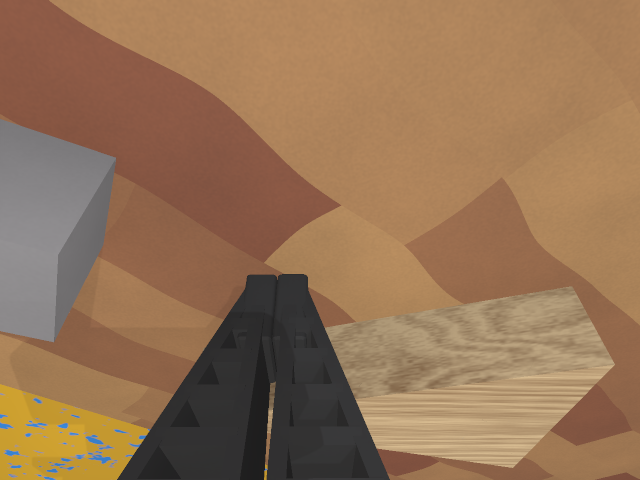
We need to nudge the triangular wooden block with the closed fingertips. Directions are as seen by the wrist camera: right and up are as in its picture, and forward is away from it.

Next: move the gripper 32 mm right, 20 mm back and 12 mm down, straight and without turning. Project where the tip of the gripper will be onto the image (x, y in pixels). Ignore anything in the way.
[429, 372]

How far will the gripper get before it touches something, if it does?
All the way
